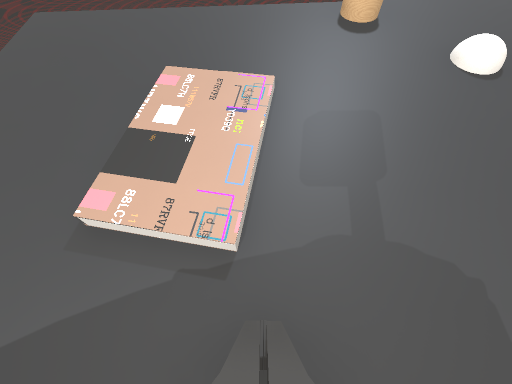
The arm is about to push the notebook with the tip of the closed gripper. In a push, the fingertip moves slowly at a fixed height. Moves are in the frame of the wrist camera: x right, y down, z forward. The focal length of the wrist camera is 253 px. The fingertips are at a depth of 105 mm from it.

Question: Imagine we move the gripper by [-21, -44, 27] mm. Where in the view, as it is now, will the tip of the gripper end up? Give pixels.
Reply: [221, 213]

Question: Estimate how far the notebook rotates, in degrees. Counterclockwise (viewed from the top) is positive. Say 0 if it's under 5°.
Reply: 0
